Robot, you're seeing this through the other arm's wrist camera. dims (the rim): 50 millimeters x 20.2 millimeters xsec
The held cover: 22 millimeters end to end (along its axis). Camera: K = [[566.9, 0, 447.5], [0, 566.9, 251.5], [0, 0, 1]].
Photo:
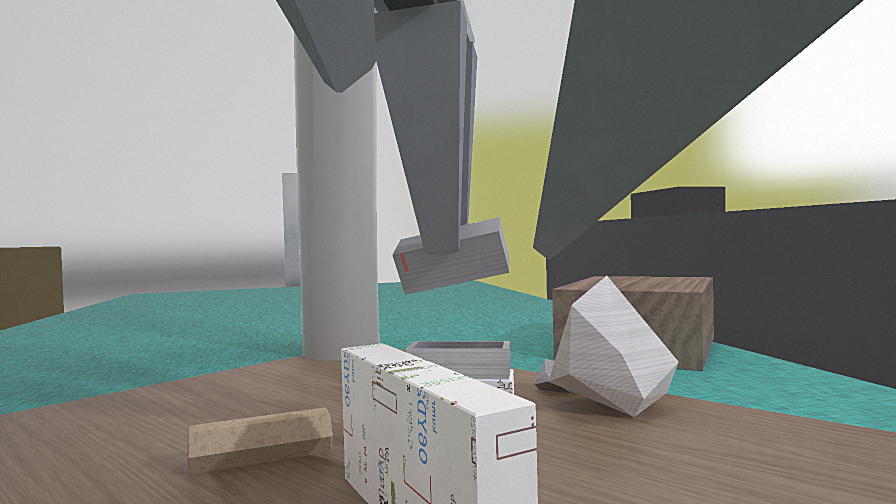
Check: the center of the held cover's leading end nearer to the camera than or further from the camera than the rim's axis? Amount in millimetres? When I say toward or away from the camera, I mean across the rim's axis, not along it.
Hard to tell from this view: probably between 3.0 mm further and 15.0 mm further. I'd look again from closer, or from another side.
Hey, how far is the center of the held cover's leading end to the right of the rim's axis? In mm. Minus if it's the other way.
0.5
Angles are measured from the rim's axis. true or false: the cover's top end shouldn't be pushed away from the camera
false
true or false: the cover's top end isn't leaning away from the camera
true
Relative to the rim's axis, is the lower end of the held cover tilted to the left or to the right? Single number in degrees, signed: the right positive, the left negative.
13
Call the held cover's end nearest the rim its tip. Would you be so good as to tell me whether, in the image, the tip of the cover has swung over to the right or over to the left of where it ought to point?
It has swung 13° over to the right.
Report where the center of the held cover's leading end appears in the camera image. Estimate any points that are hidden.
(458, 275)
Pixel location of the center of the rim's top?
(459, 344)
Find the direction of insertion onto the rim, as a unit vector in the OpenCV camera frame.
[0.03, 1.00, 0.03]
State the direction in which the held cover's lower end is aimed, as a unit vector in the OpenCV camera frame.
[0.26, 0.92, 0.31]
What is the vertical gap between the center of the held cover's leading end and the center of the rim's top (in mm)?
34.5 mm
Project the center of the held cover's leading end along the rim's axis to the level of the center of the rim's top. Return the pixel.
(459, 342)
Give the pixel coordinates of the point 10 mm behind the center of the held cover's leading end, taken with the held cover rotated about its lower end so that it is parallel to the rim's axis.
(457, 255)
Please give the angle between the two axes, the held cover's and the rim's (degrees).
22 degrees
